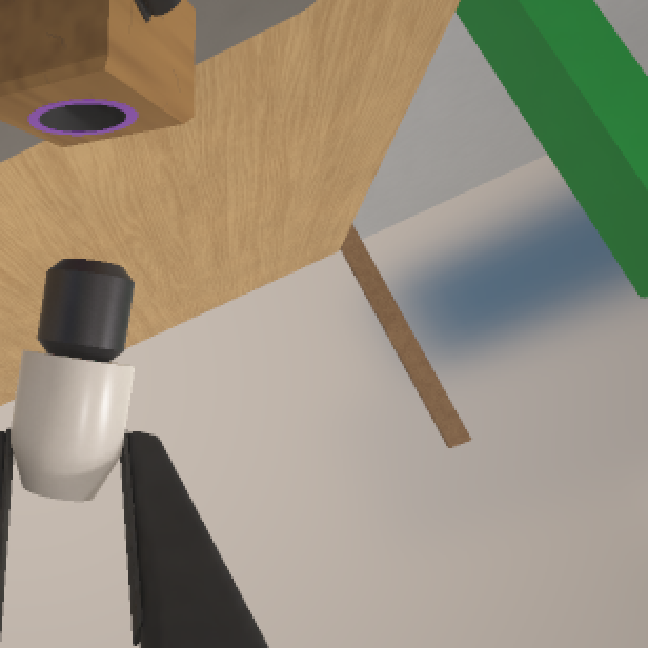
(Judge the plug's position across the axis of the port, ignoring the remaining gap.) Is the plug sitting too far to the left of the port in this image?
No
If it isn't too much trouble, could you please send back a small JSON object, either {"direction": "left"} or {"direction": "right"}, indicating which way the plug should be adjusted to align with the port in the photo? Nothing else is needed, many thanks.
{"direction": "left"}
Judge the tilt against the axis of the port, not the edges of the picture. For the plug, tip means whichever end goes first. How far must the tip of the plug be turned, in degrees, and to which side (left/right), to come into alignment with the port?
8.5 degrees, left
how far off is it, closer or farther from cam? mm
closer, 9.1 mm
